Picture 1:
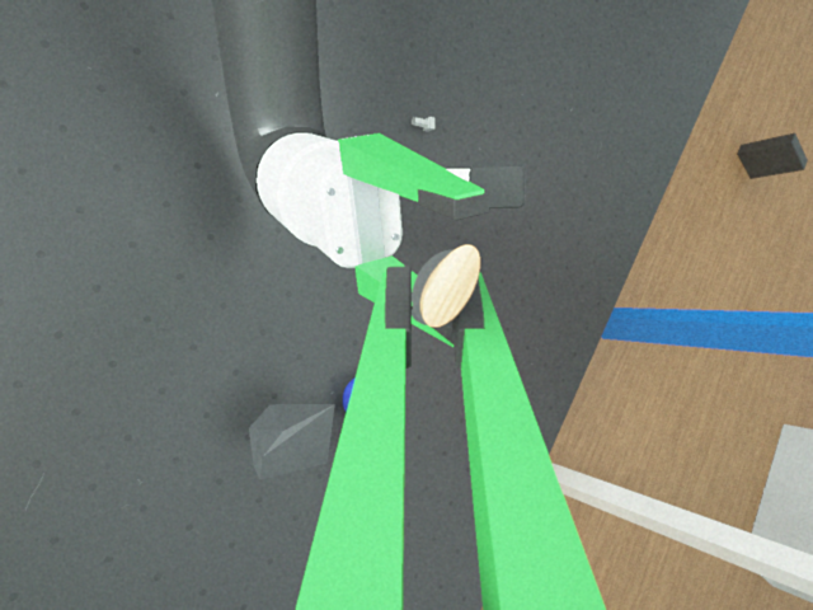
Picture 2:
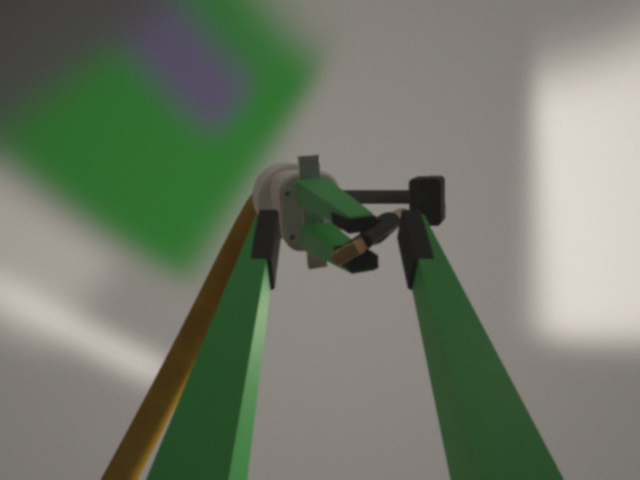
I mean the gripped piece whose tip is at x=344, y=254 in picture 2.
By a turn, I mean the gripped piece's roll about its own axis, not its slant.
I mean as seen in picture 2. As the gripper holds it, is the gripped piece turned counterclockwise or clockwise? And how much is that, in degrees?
29° counterclockwise
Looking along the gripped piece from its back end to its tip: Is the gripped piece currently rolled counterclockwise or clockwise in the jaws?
clockwise
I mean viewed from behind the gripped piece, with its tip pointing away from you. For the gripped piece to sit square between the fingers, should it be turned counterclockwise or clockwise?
counterclockwise
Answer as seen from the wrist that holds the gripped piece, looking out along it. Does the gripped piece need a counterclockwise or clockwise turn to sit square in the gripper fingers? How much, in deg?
29° counterclockwise
